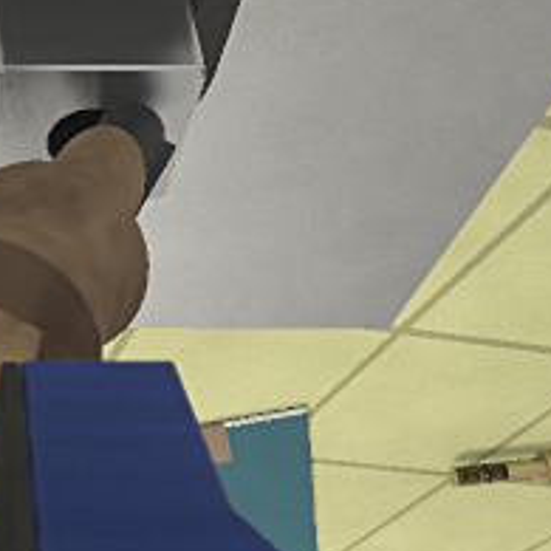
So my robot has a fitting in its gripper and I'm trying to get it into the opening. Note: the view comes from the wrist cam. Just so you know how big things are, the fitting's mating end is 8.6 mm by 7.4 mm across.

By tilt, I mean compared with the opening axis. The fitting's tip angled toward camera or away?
away
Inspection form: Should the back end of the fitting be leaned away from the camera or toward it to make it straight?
The back end should be leaned 22° away from the camera.
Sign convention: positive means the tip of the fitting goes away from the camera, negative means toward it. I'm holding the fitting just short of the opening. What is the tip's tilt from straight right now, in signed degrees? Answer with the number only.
22
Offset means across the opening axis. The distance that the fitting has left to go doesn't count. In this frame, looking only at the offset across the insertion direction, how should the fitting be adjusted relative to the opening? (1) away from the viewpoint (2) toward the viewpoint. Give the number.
1
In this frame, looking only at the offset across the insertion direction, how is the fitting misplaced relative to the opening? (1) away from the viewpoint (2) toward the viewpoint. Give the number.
2
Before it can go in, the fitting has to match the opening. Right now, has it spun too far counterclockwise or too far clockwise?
clockwise
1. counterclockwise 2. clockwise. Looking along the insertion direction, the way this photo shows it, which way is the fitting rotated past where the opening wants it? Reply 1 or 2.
2
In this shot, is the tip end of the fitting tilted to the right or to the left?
It's tilted to the right.
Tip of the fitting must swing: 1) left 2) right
1
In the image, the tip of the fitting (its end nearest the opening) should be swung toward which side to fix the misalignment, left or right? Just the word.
left
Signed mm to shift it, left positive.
4.8 mm
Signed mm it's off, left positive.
-4.8 mm
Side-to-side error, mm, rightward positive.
4.8 mm
